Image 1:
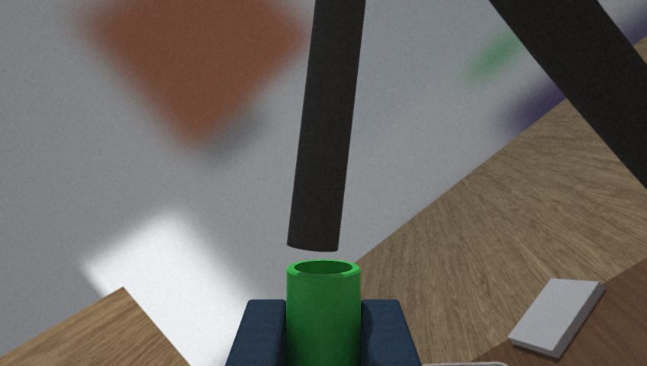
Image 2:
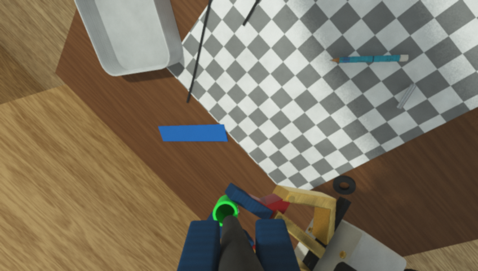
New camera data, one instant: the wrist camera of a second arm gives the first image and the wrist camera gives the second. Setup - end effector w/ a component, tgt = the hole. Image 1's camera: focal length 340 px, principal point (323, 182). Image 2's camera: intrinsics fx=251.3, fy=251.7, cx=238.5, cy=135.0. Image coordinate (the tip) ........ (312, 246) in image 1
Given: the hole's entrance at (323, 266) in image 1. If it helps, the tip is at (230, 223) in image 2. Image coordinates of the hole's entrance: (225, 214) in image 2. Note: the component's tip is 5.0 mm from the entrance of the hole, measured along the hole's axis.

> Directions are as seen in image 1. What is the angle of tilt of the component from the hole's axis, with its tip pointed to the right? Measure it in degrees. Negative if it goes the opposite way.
-7
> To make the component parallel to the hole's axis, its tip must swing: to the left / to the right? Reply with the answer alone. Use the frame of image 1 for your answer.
right
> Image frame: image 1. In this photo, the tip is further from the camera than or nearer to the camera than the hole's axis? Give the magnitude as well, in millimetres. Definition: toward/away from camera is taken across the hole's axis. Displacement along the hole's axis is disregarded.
5.4 mm nearer
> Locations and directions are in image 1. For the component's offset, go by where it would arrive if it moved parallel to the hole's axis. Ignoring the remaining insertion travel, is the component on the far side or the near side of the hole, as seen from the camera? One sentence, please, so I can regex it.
It is on the near side.
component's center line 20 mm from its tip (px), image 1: (324, 143)
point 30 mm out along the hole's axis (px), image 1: (323, 122)
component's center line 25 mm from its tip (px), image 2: (231, 229)
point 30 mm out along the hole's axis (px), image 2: (222, 225)
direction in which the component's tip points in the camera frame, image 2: [-0.05, 0.23, 0.97]
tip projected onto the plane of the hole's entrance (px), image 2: (230, 222)
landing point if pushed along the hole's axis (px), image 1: (312, 273)
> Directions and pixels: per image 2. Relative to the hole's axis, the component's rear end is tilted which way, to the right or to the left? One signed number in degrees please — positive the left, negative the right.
-3
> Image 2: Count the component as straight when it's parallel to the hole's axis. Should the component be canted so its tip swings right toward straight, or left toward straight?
Right
